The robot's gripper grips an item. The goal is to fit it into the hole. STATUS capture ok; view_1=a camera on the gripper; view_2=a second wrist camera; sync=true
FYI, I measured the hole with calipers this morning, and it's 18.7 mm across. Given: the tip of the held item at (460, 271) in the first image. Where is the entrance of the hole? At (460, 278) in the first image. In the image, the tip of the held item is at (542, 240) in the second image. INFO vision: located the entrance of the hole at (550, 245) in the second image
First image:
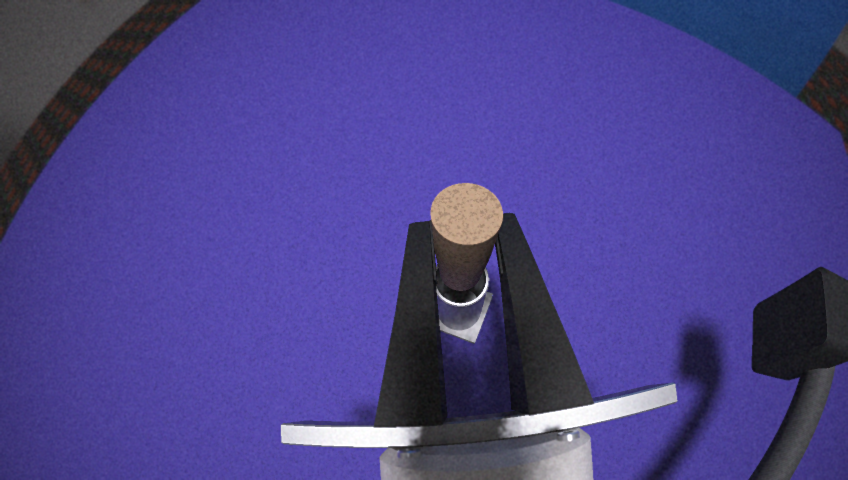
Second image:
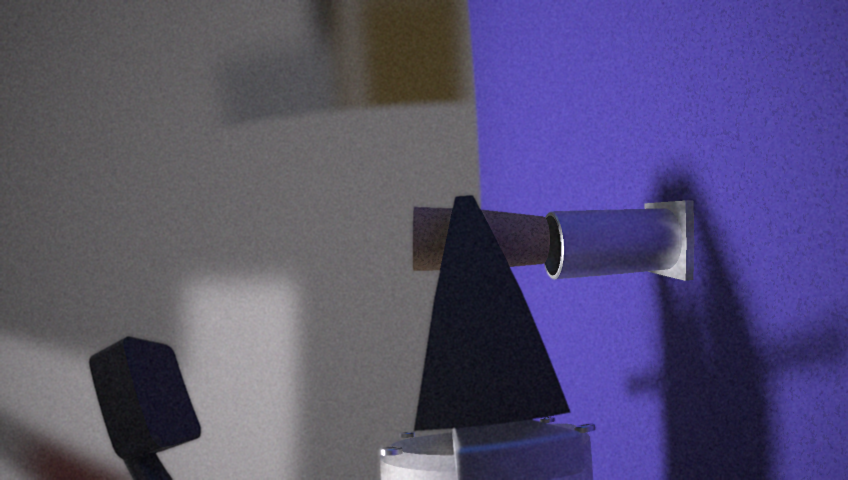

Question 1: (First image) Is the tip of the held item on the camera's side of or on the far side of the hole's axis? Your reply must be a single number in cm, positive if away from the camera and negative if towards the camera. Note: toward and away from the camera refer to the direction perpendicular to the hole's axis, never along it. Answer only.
0.19

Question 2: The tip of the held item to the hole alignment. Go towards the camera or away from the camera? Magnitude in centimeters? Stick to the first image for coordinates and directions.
0.19 cm towards

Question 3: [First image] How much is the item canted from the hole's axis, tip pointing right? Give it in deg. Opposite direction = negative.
-2

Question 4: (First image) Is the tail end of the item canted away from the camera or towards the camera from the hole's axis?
Away

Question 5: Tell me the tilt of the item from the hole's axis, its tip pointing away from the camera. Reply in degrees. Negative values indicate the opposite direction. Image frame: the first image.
-3

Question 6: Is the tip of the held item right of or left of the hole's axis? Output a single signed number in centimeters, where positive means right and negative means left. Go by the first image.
-0.02
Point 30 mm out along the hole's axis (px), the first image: (462, 244)
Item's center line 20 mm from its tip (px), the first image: (463, 246)
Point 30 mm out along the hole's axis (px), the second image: (455, 250)
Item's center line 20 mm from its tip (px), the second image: (479, 239)
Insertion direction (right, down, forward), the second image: [1.00, -0.05, -0.02]
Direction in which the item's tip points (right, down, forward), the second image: [1.00, 0.01, 0.00]
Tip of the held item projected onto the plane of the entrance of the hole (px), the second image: (550, 239)
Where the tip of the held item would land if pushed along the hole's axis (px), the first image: (460, 273)

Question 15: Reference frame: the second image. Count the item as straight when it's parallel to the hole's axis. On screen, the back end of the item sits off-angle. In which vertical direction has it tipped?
Up

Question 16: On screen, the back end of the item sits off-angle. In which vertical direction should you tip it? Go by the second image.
Down
